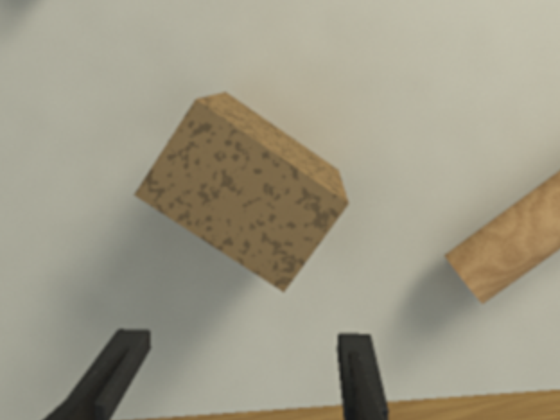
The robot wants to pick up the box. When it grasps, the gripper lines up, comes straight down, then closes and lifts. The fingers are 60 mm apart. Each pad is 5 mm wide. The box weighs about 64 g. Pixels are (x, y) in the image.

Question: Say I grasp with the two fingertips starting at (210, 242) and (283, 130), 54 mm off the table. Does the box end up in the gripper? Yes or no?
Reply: Yes
